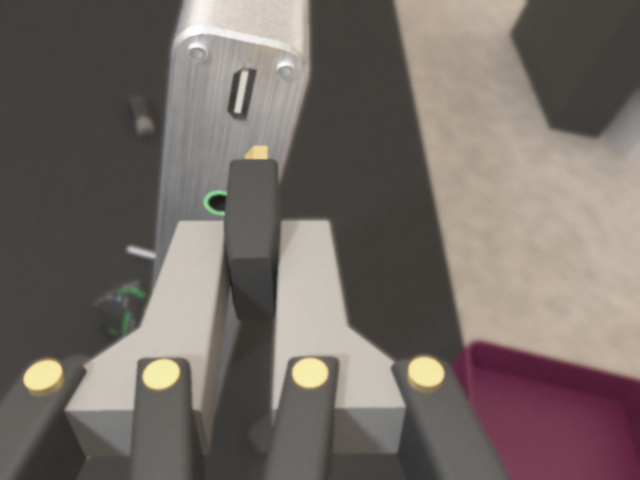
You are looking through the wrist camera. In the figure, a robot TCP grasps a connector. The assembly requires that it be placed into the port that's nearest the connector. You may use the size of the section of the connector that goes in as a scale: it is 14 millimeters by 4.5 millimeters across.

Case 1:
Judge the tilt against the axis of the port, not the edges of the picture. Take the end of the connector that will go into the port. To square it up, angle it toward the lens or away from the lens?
Toward the lens
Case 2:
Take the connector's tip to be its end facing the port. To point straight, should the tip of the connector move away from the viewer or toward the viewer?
toward
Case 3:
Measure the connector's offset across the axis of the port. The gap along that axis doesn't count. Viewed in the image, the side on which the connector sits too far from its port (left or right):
Right
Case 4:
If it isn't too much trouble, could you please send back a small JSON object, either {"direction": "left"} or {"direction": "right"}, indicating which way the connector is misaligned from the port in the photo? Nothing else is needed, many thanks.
{"direction": "right"}
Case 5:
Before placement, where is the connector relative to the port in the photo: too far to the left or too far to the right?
It's too far to the right.
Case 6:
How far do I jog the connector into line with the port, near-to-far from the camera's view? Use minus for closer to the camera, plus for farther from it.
-4 mm
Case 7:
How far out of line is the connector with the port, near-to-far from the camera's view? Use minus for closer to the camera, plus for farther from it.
+4 mm
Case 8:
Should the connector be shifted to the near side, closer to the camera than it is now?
Yes
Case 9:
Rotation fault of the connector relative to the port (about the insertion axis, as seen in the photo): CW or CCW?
CCW
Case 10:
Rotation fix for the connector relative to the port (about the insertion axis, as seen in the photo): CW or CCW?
CW
